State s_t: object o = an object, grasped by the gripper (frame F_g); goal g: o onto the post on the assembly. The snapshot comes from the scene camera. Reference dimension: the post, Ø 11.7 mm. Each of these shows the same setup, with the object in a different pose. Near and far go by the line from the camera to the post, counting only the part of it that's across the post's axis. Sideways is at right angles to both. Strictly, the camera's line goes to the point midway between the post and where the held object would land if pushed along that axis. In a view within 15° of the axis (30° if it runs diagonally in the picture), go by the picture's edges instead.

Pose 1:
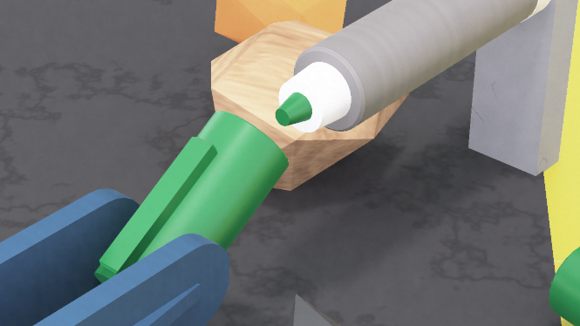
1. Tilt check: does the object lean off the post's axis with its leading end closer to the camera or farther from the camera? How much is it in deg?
Closer, 23 degrees

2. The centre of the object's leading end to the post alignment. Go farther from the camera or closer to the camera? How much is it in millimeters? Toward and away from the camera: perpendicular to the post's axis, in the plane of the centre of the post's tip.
Closer, 2.2 mm

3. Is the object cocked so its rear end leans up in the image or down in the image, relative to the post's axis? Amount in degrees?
Down, 22 degrees

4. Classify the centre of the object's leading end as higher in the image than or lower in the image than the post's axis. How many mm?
Lower, 0.5 mm

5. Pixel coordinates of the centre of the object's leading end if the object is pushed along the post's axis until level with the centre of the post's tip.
(276, 123)

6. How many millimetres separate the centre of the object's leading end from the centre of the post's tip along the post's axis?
6.8 mm

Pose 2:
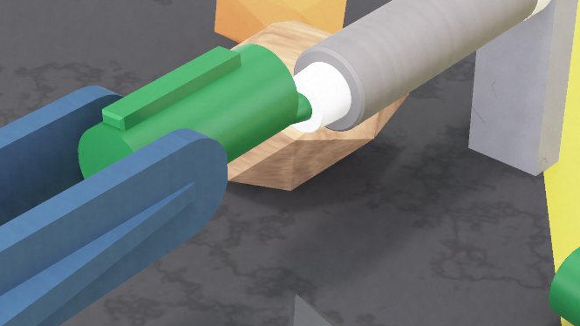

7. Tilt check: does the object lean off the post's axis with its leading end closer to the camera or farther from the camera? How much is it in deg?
0 degrees

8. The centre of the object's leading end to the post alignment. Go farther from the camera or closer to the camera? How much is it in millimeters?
Farther, 8.5 mm

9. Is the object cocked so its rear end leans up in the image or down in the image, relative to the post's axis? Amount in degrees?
0 degrees

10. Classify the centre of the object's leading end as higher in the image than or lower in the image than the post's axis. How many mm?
Higher, 6.5 mm

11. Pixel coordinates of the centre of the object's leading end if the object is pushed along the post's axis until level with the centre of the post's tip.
(290, 71)

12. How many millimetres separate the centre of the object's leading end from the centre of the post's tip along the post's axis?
7.4 mm

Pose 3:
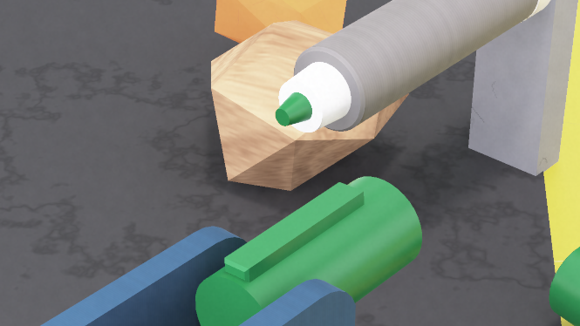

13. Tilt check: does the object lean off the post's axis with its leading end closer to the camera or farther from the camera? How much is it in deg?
0 degrees

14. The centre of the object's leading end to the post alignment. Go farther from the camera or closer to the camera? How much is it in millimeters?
Farther, 20.8 mm

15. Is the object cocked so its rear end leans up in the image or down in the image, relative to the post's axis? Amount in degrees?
0 degrees

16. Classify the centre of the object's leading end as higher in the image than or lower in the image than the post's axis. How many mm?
Lower, 24.8 mm

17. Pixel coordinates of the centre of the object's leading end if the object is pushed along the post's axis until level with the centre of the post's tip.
(424, 191)

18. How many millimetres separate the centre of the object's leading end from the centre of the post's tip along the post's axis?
11.8 mm
